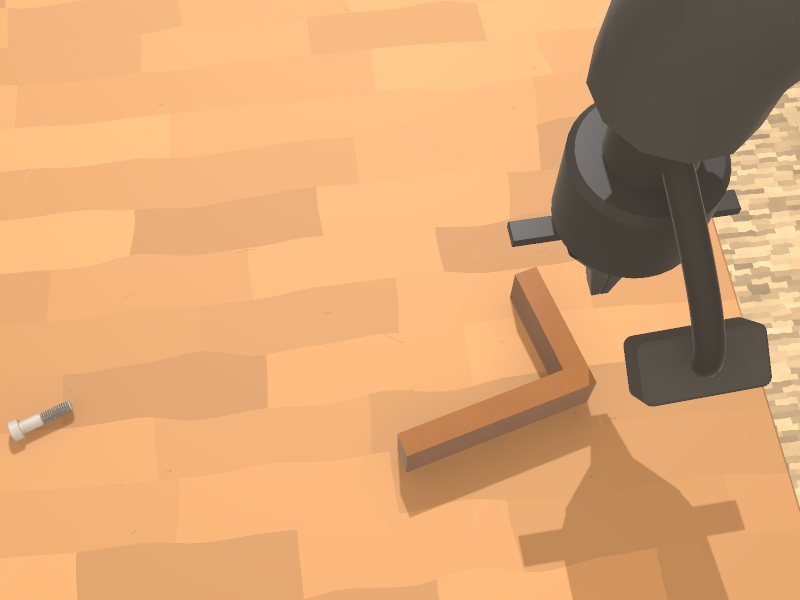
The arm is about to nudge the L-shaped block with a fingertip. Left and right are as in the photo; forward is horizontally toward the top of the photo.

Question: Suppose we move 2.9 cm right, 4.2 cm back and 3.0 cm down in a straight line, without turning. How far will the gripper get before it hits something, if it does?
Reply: All the way
